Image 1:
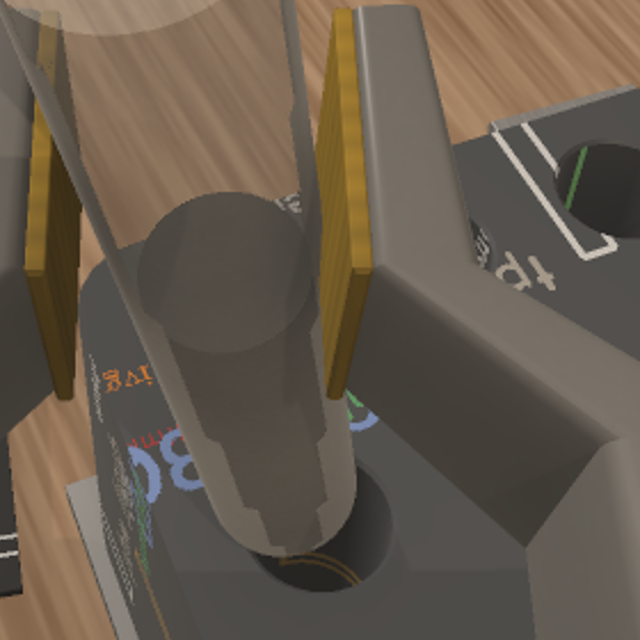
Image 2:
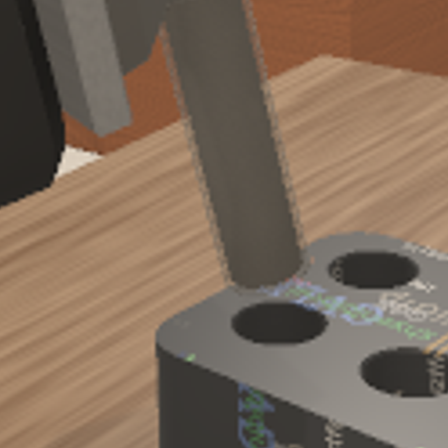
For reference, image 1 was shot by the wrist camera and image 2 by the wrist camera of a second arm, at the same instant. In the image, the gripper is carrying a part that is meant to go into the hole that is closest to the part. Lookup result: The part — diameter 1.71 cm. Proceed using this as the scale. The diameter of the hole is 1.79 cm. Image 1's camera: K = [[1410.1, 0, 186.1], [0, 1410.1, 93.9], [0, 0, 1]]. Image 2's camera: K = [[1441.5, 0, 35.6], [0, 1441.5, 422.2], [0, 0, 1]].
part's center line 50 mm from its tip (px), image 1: (235, 309)
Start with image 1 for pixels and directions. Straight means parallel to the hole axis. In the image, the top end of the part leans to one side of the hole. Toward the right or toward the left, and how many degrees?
Toward the left, 6°
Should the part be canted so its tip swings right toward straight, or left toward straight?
Left
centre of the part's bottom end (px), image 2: (268, 276)
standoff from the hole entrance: 8.2 mm
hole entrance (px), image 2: (278, 322)
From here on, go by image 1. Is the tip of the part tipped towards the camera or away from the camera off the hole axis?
away
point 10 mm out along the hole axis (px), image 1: (323, 477)
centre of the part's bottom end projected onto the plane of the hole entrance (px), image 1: (280, 517)
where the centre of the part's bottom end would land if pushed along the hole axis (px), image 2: (267, 313)
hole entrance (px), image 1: (318, 518)
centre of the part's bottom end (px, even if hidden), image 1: (283, 484)
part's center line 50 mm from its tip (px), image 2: (207, 32)
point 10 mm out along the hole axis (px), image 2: (279, 277)
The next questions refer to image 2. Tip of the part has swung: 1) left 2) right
2
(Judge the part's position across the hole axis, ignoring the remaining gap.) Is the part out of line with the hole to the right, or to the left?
left
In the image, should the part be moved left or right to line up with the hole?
Right
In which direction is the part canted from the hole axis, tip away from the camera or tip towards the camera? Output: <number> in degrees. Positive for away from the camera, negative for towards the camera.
-1
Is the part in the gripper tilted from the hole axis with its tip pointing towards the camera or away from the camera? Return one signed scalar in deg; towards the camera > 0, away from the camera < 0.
+1
